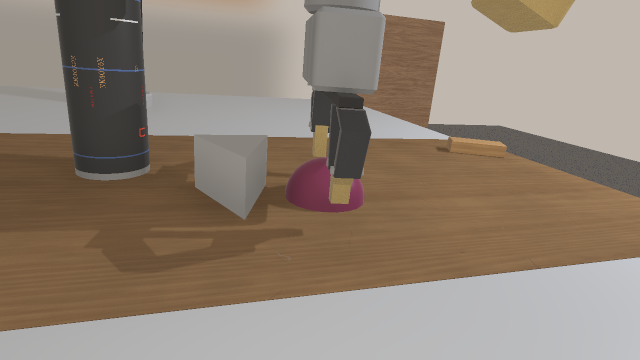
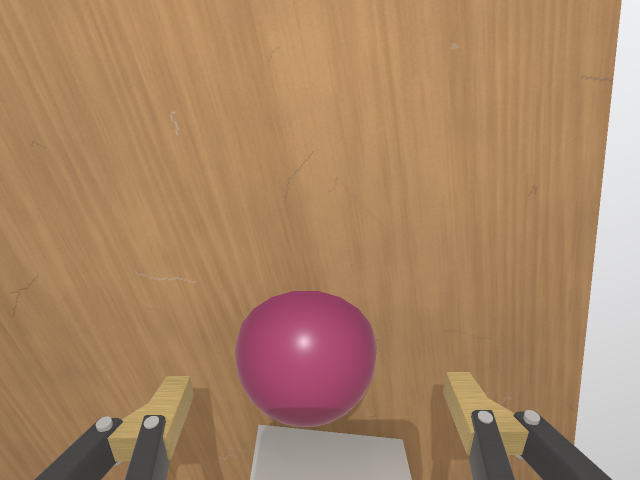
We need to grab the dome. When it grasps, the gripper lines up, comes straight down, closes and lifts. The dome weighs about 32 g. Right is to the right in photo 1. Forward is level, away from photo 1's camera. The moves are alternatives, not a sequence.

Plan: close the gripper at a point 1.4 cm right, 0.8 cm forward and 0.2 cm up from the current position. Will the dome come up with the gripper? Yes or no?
No

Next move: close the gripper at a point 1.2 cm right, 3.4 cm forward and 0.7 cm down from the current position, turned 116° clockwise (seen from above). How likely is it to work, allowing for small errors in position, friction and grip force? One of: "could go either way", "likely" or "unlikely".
unlikely

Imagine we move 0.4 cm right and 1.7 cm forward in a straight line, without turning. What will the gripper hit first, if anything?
Nothing

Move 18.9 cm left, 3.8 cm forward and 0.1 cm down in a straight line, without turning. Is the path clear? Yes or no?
No

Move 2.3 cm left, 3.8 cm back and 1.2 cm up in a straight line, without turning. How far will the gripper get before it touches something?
All the way
